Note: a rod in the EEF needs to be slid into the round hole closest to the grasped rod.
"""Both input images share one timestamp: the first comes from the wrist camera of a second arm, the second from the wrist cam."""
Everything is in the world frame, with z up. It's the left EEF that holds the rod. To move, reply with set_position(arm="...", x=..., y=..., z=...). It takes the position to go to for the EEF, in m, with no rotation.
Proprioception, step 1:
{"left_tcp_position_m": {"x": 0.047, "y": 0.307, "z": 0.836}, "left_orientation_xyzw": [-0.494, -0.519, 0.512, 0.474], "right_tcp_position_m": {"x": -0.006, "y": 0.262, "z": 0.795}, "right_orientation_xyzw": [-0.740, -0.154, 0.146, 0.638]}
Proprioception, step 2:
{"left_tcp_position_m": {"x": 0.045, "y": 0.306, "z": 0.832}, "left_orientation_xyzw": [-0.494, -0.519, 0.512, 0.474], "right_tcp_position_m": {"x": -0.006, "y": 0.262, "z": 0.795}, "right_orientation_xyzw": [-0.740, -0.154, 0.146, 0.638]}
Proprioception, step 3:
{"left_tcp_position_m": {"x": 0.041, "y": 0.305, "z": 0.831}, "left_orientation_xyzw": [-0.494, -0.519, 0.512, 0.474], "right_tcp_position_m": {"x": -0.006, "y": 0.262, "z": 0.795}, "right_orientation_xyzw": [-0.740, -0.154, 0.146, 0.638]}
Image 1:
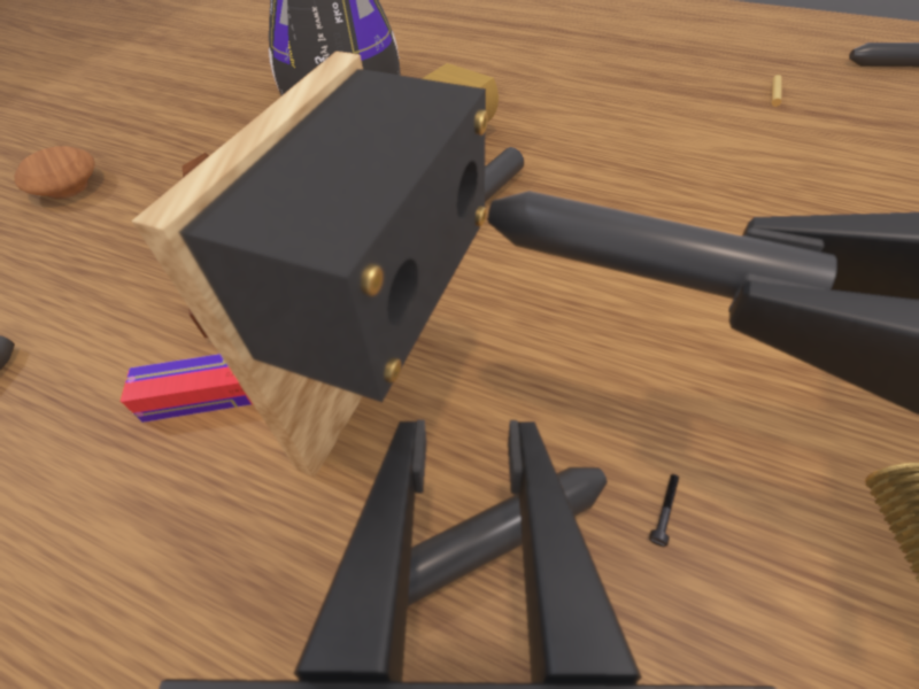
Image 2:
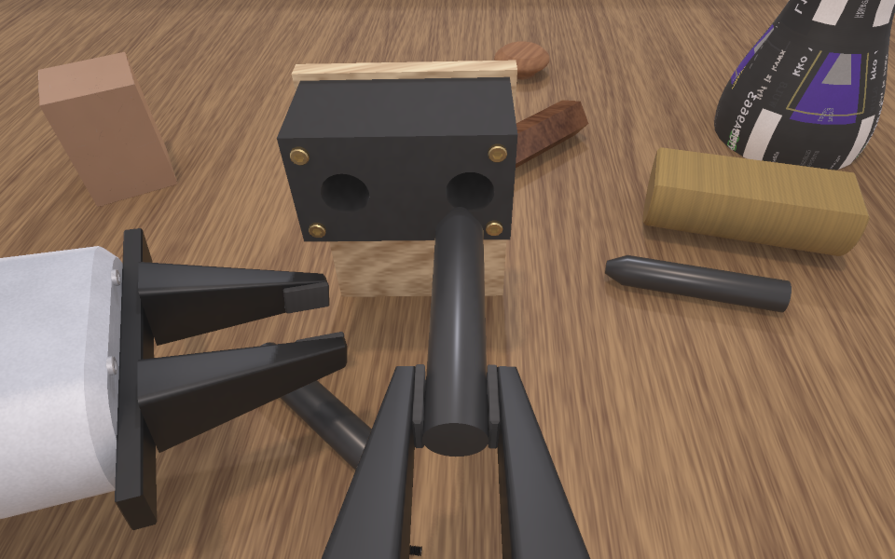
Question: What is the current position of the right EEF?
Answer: {"x": -0.006, "y": 0.262, "z": 0.795}

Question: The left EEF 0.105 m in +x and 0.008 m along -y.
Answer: set_position(arm="left", x=0.146, y=0.297, z=0.831)
